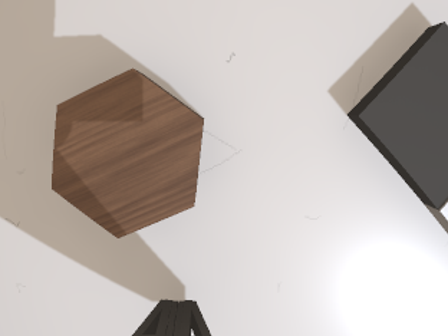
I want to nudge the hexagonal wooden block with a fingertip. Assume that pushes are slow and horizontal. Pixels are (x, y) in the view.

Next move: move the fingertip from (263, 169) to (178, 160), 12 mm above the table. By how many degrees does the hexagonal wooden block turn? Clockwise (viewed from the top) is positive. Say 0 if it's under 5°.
0
